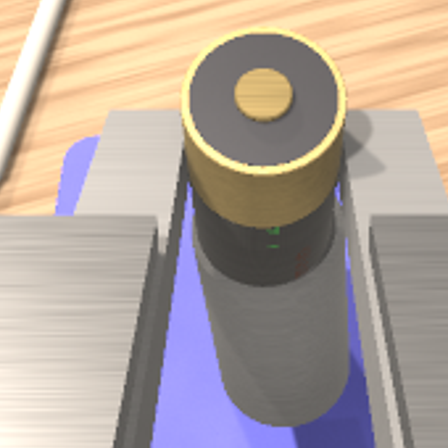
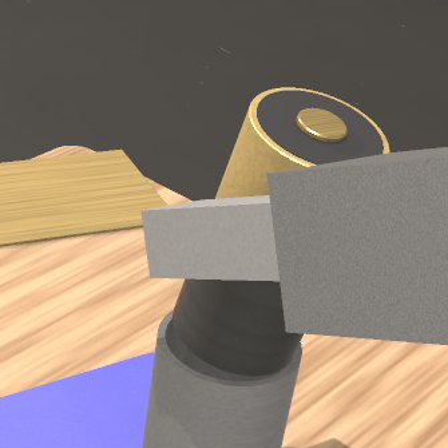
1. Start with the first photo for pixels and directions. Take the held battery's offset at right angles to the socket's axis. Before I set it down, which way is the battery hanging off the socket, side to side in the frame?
Left
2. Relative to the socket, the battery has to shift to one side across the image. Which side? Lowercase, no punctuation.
right
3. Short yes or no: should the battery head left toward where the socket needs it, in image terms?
No
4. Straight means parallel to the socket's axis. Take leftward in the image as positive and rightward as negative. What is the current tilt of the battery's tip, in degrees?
3°
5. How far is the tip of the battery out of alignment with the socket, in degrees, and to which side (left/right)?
3 degrees, left
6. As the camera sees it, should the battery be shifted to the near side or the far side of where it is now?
the far side
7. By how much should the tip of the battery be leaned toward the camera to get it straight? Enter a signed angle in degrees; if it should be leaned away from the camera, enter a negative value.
11°
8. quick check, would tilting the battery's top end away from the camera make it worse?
no
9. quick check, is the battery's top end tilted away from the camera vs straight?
no
